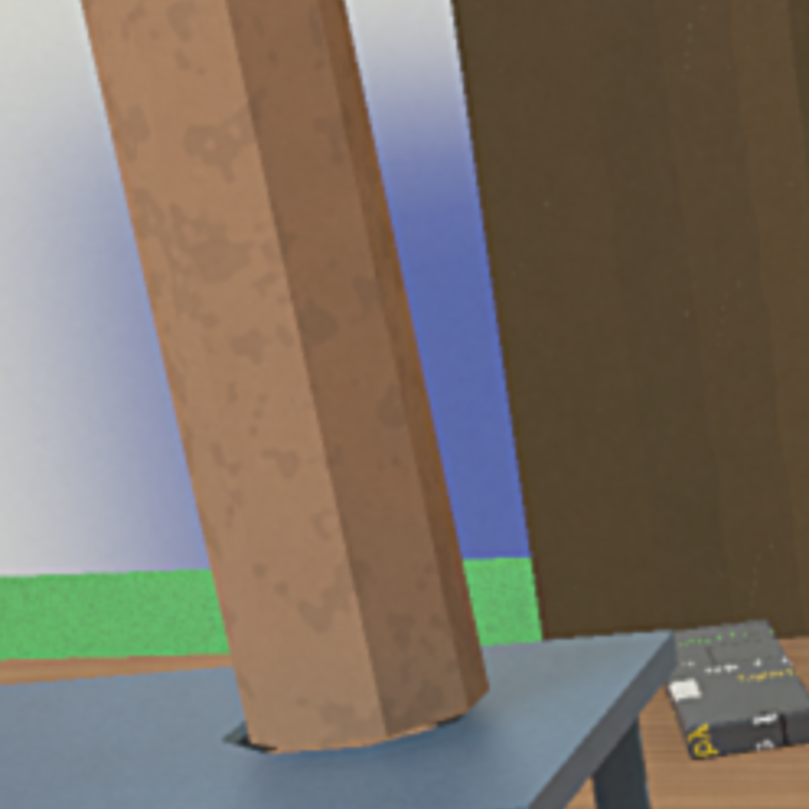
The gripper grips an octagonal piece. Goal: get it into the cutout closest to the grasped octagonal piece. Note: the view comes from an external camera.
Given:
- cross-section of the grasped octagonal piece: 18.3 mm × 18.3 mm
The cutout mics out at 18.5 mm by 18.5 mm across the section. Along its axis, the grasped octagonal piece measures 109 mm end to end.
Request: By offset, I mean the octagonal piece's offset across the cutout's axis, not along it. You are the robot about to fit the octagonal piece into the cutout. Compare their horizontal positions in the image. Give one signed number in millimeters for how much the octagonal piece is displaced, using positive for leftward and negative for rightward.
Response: -1.7 mm
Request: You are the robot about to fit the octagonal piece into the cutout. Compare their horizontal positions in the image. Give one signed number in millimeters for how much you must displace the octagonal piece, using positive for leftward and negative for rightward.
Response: +1.7 mm
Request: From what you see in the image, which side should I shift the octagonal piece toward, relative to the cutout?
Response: The left
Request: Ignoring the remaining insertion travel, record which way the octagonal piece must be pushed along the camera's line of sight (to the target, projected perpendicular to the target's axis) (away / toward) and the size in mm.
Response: Away, 3.2 mm
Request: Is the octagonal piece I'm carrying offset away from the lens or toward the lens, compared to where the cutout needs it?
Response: It's offset toward the lens.
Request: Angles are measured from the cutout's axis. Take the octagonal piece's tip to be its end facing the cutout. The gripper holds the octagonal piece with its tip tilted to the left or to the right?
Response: The tip is tilted to the right.
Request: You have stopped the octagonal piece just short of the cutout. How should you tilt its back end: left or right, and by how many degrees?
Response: Right, 3°
